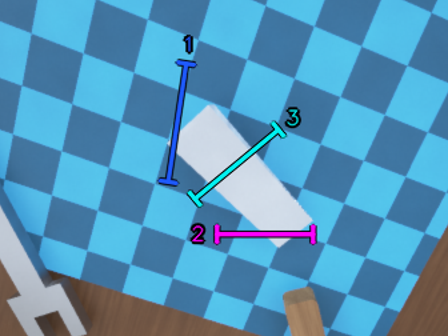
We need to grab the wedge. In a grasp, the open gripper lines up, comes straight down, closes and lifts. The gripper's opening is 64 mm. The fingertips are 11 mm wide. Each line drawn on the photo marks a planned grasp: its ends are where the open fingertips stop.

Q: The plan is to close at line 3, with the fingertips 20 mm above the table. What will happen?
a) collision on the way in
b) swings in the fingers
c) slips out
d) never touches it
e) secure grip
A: e
